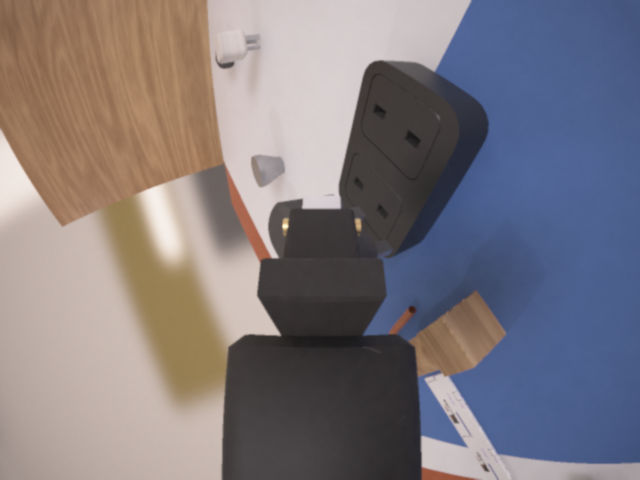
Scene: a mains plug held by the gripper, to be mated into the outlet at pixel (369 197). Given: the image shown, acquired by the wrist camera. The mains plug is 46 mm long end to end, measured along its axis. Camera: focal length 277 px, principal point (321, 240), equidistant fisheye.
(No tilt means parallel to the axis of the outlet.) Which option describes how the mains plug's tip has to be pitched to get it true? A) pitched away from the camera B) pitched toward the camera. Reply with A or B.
B
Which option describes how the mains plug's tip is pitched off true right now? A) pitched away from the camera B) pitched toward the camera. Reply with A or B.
A
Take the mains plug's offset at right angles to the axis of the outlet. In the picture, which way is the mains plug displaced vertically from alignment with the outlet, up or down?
Down
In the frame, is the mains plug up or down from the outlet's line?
It's down from the line in the frame.
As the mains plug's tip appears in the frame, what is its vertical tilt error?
Tip tilted down
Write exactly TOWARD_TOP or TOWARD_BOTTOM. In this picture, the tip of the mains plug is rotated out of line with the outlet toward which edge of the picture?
TOWARD_BOTTOM
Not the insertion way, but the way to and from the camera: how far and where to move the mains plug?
9.4 mm farther from the camera
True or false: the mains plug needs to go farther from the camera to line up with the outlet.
True
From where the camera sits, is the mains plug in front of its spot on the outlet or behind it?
in front
